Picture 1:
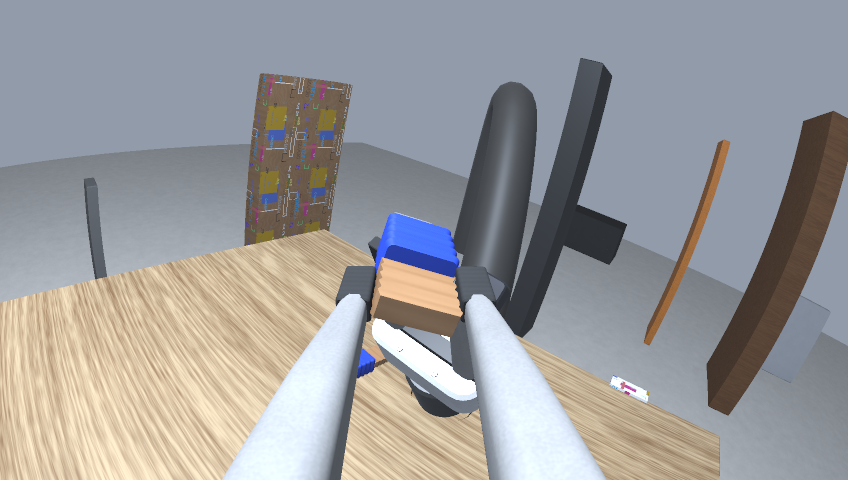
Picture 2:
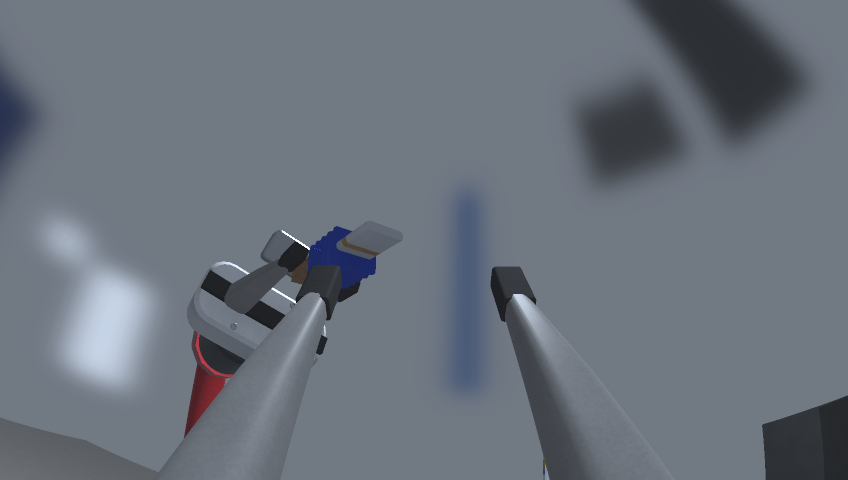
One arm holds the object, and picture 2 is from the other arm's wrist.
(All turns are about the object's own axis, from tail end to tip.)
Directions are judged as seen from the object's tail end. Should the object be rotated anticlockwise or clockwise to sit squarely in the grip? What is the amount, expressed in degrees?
Anticlockwise, 18°
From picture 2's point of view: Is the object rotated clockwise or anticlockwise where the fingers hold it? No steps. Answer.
Anticlockwise
